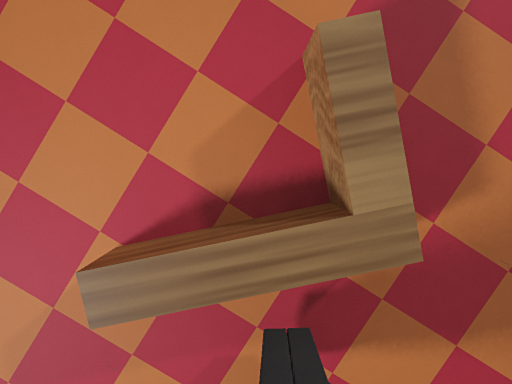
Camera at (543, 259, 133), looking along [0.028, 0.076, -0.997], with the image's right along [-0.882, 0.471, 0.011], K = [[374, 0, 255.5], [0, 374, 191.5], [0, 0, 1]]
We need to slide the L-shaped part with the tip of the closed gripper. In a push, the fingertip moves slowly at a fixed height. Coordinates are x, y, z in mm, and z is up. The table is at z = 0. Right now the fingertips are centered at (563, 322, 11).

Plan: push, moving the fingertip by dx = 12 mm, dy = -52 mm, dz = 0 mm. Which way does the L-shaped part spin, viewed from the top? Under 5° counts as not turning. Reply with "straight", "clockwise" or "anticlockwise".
clockwise
